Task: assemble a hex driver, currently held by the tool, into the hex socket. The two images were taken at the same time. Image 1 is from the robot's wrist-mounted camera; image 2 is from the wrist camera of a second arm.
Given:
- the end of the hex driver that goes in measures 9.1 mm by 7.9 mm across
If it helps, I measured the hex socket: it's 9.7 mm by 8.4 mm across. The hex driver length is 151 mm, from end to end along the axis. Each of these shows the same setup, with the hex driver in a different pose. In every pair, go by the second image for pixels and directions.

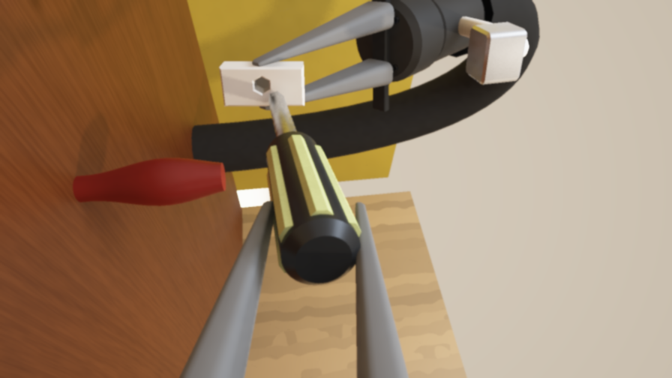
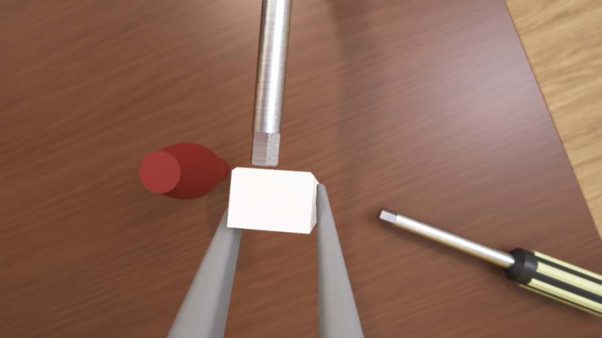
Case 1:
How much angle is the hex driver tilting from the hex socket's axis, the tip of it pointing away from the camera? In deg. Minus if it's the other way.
9
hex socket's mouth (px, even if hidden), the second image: [287, 175]

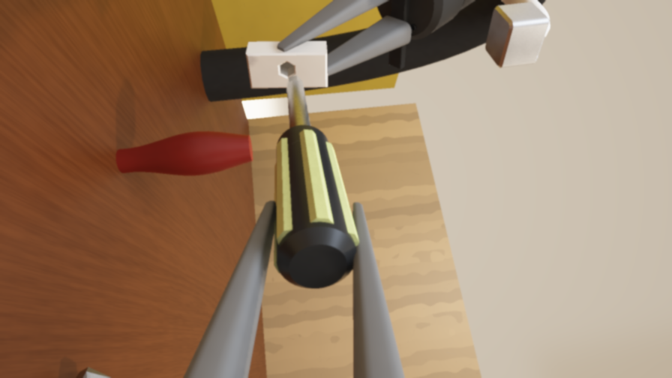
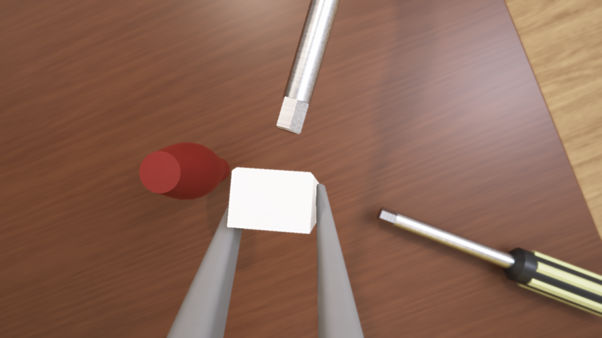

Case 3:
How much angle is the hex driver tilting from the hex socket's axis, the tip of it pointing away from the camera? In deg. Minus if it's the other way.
6
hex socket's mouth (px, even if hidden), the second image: [287, 175]

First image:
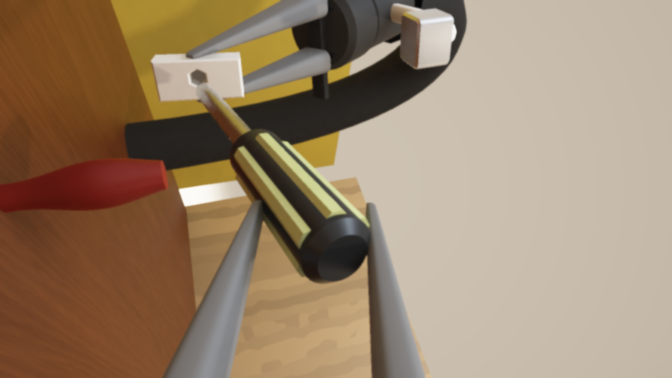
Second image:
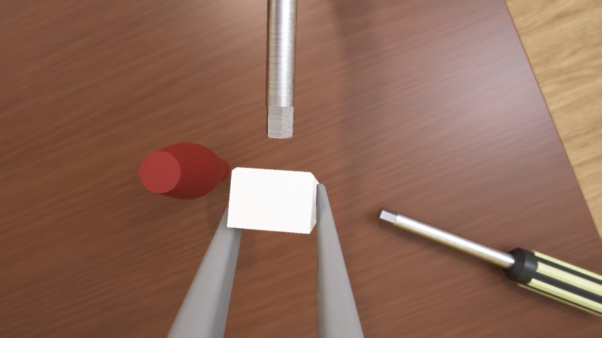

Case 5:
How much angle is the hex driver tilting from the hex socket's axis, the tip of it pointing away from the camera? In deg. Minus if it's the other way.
16
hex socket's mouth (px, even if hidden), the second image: [287, 175]

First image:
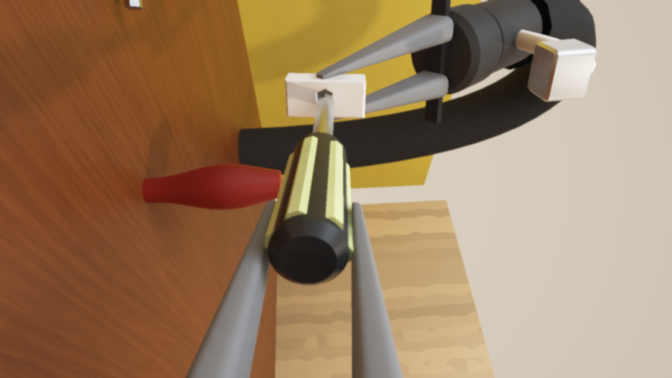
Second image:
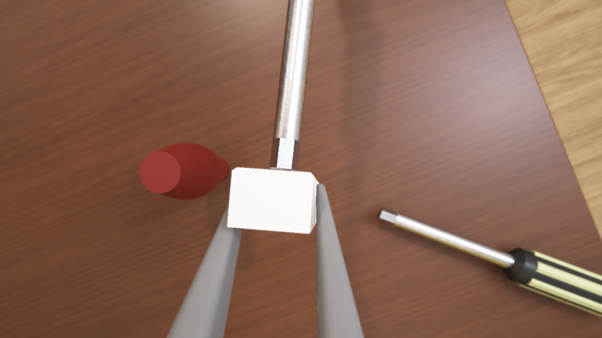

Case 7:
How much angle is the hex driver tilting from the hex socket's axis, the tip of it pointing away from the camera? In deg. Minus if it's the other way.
1
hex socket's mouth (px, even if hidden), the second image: [287, 175]

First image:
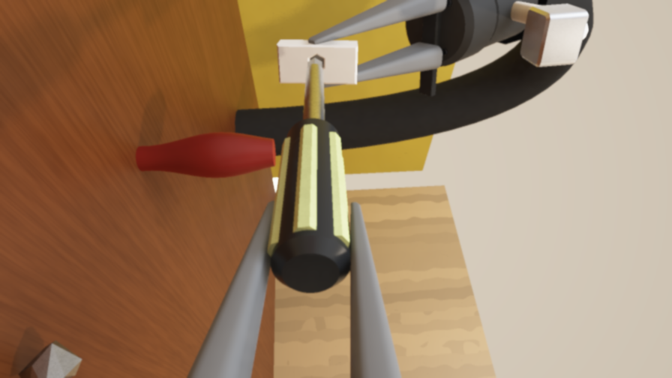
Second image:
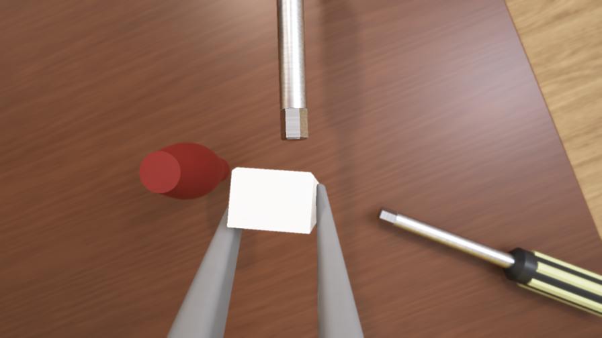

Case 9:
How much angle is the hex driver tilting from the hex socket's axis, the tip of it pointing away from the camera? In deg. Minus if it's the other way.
3
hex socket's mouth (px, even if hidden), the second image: [287, 175]

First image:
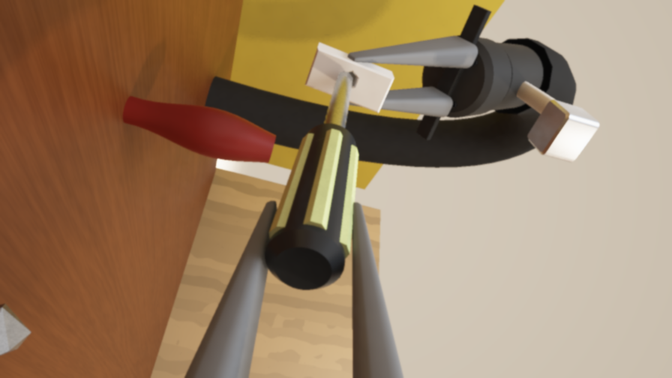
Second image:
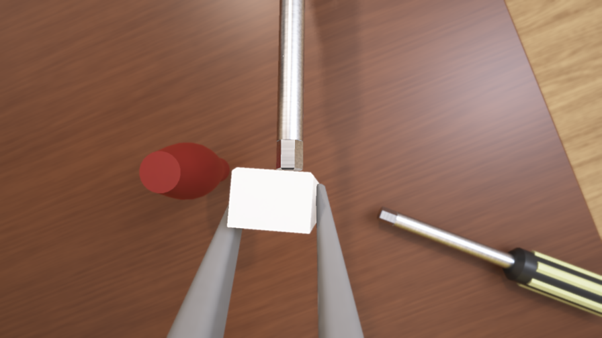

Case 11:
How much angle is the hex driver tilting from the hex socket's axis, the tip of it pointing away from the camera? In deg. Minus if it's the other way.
-3
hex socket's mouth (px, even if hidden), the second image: [287, 175]
